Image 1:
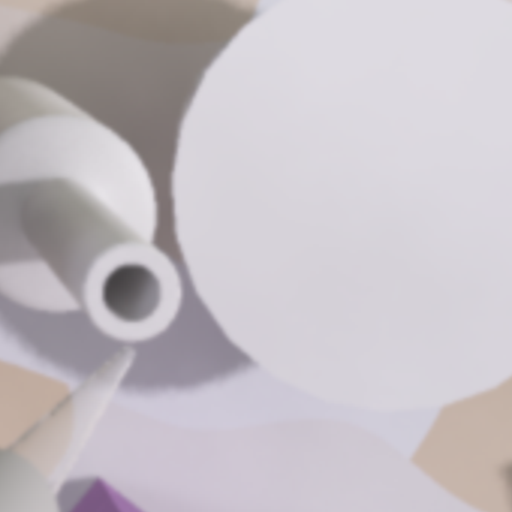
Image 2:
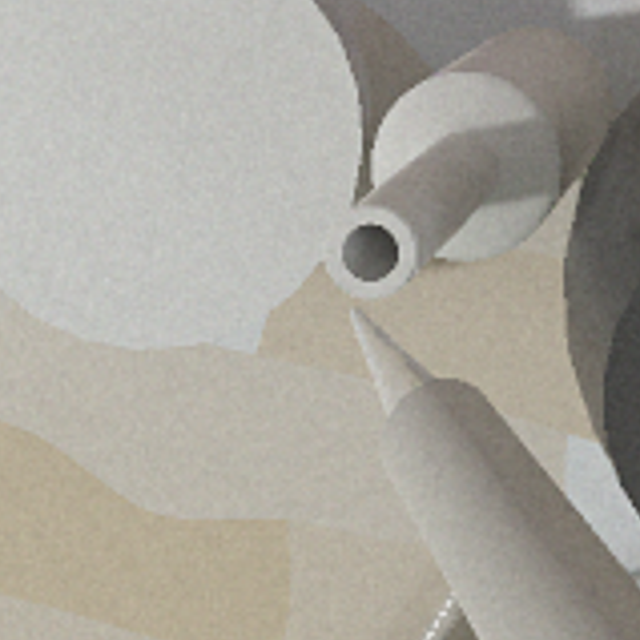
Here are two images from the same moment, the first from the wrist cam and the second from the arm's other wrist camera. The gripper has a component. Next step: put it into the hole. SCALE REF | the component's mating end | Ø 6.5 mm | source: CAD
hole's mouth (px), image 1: [131, 292]
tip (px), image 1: [128, 352]
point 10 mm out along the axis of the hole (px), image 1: [153, 316]
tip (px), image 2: [355, 313]
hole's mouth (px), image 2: [370, 252]
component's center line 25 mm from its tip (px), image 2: [400, 379]
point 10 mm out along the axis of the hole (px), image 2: [342, 278]
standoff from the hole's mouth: 23.0 mm
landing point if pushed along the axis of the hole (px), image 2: [418, 251]
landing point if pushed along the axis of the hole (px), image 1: [81, 294]
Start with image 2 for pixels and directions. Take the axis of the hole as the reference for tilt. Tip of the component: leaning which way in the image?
Left
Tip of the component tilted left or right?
Left
